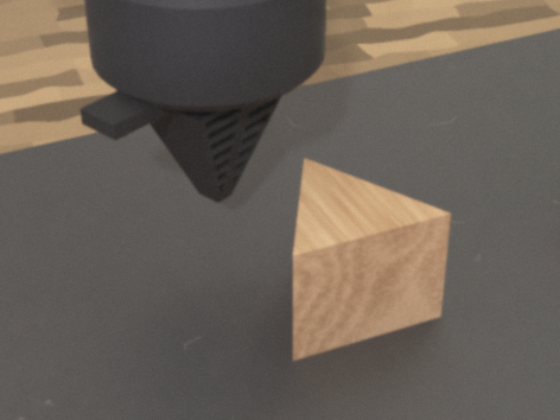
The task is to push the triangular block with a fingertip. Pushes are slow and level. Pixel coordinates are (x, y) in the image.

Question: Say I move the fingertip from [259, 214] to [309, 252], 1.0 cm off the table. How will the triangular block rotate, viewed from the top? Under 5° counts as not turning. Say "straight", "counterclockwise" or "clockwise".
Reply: clockwise
